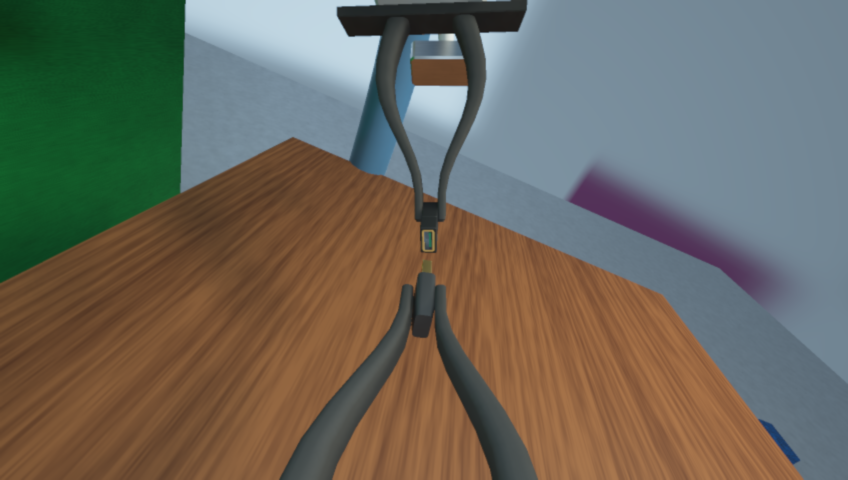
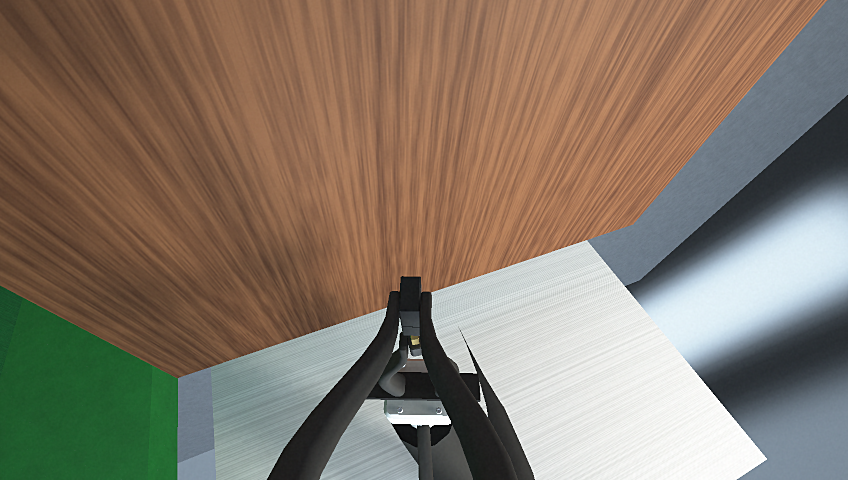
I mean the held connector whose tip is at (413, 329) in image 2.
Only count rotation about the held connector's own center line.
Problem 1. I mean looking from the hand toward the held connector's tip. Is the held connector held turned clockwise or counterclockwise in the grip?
clockwise
